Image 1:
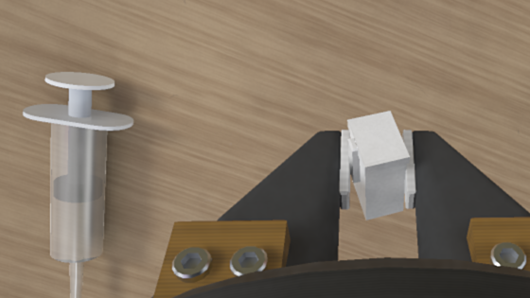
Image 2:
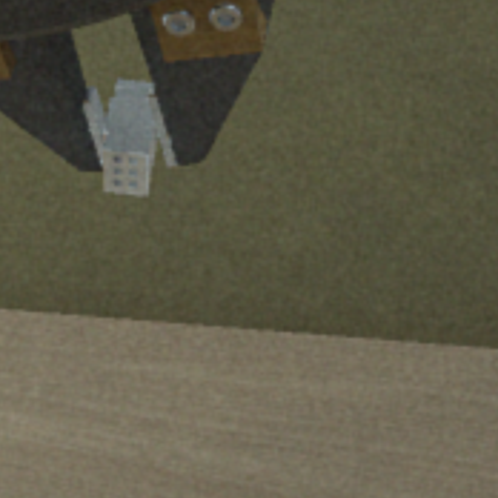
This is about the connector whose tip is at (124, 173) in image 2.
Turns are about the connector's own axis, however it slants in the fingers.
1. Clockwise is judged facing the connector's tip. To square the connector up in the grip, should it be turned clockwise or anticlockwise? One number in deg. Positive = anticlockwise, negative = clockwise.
16
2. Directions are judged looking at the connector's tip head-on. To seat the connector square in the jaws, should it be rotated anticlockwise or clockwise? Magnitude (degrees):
anticlockwise, 16°
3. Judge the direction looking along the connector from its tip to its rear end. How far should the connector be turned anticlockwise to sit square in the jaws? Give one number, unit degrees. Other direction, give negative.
16
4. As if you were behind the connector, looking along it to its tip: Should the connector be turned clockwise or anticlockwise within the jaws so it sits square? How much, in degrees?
clockwise, 16°
